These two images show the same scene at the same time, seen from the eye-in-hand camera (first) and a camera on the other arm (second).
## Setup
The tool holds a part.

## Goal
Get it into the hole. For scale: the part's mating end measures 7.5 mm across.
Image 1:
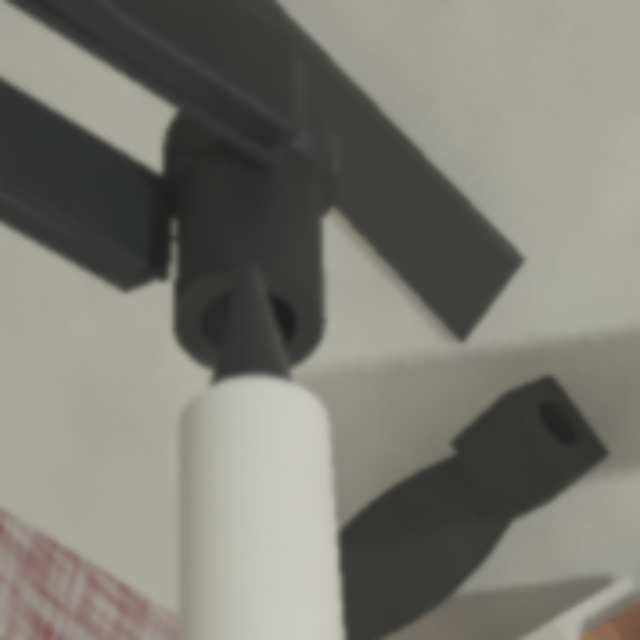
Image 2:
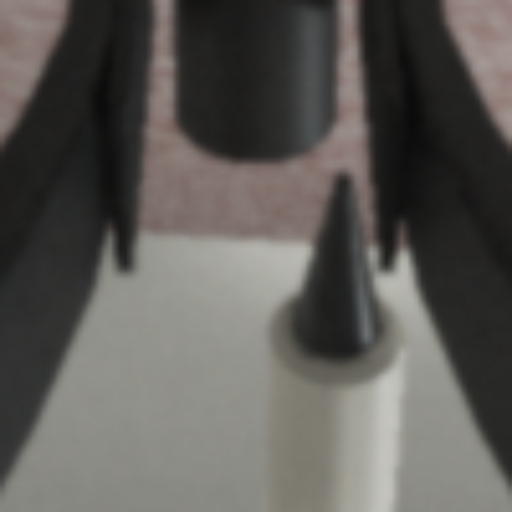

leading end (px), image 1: x=247, y=267
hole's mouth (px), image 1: x=249, y=324
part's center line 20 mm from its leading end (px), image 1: x=254, y=463
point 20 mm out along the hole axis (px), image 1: x=248, y=508
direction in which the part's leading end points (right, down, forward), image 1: [-0.04, -0.79, 0.62]
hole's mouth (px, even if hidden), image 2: x=256, y=111
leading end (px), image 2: x=343, y=178
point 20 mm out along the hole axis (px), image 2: x=256, y=303
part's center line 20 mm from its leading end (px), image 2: x=335, y=363
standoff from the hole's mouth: 2 mm
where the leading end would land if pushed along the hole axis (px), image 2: x=344, y=154
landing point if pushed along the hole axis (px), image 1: x=247, y=247
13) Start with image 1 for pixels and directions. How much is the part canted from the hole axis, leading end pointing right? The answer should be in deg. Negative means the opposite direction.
-1
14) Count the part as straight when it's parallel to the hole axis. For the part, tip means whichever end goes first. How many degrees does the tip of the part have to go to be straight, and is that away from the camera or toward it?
2°, away from the camera
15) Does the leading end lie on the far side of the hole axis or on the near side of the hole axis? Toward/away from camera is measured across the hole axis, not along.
near side
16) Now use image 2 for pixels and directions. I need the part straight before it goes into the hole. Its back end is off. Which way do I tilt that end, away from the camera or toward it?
Toward the camera.
